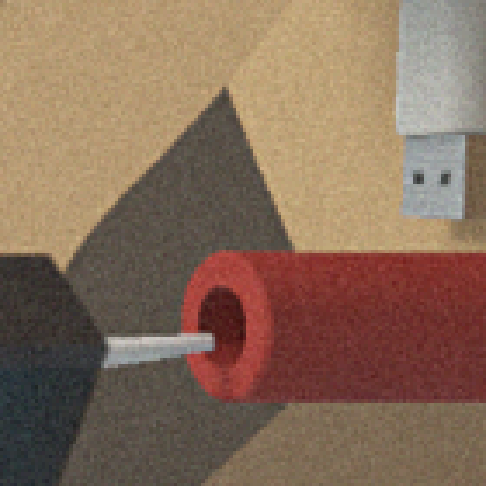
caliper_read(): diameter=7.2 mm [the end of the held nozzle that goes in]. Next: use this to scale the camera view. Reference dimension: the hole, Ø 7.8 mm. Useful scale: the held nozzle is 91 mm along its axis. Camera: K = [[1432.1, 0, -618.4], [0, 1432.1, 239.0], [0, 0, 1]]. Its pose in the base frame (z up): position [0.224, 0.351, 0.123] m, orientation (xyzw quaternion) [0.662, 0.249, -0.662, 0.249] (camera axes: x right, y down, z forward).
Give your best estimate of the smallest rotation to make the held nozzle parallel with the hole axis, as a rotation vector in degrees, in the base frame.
[-8, -1, 0]

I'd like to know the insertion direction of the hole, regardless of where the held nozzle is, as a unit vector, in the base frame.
[0.00, 0.00, -1.00]

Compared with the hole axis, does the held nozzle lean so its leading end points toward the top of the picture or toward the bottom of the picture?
Up

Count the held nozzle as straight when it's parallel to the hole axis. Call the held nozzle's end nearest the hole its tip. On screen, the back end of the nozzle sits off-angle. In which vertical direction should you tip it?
Up

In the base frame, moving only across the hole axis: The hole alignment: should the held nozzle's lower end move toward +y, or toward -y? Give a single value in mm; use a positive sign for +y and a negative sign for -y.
1

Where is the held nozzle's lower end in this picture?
[209, 342]

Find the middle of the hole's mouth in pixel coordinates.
[221, 327]

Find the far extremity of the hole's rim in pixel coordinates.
[197, 327]

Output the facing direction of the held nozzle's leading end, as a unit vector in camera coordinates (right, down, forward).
[0.99, -0.12, -0.08]

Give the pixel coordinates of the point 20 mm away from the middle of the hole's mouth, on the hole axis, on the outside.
[5, 327]

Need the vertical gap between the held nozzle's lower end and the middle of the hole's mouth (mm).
1 mm

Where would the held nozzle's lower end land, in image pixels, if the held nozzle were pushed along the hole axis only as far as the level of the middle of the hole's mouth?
[222, 342]
